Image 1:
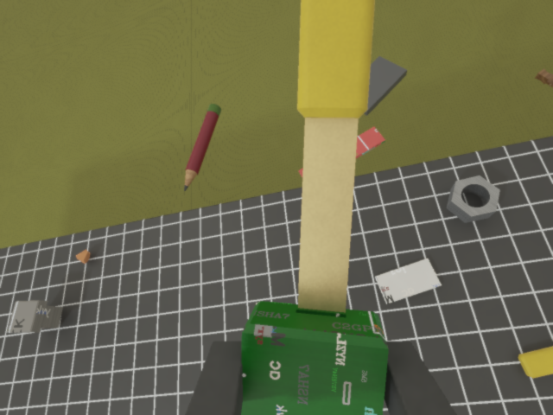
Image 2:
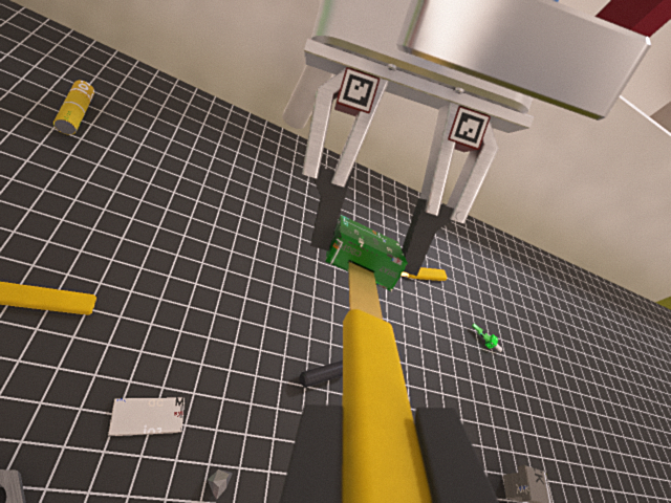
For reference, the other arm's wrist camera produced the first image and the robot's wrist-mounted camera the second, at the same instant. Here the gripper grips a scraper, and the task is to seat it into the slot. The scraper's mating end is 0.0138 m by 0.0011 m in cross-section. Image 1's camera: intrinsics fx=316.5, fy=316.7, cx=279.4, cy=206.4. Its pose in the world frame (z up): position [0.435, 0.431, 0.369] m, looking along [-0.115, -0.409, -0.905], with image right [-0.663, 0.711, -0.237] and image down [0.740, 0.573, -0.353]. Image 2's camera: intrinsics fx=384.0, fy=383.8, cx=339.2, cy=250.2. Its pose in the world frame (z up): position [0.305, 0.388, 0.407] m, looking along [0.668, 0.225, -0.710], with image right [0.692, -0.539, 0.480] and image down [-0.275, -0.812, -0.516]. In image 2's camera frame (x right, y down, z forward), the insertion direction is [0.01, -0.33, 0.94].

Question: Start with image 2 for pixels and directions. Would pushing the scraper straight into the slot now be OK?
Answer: Yes. It's lined up and straight, so guide it straight in.

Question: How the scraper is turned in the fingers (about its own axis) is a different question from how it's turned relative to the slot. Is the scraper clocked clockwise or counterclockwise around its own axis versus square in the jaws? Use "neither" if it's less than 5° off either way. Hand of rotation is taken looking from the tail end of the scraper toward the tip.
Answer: Clockwise
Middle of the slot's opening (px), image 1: (320,313)
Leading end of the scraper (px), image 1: (321,309)
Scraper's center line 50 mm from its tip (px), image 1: (330,134)
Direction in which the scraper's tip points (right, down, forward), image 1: [-0.03, 0.99, 0.17]
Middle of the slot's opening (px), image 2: (361,266)
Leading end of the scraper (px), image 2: (361,268)
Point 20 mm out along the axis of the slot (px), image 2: (363,283)
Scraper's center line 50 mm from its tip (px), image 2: (366,317)
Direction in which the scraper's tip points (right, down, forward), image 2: [0.01, -0.33, 0.94]
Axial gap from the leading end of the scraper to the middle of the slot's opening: 1.1 mm
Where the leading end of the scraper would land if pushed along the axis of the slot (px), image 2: (360,267)
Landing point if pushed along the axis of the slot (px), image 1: (321,313)
